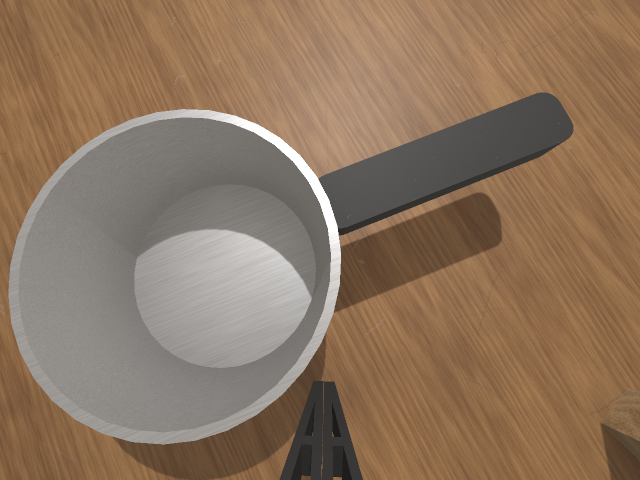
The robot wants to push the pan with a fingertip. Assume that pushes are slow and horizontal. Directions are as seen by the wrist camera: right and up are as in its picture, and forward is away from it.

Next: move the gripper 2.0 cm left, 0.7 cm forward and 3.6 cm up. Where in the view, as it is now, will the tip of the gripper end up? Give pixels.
(276, 298)

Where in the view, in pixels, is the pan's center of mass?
(225, 262)

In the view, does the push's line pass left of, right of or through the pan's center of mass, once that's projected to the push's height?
Right of it

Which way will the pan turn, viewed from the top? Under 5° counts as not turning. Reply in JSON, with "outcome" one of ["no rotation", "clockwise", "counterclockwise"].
{"outcome": "counterclockwise"}

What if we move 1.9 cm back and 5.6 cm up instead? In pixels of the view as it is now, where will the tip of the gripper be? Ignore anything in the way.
(324, 254)

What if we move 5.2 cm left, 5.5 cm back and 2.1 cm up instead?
(85, 424)

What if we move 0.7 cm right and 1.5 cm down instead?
(341, 428)

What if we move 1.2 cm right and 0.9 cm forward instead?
(351, 380)

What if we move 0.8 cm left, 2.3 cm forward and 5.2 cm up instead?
(306, 258)
